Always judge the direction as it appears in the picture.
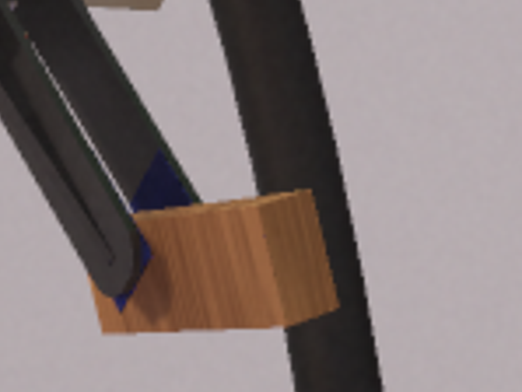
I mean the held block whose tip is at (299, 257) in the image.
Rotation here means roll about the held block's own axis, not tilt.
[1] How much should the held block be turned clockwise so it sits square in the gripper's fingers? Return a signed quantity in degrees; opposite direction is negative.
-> 13
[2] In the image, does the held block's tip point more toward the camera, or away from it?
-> Toward
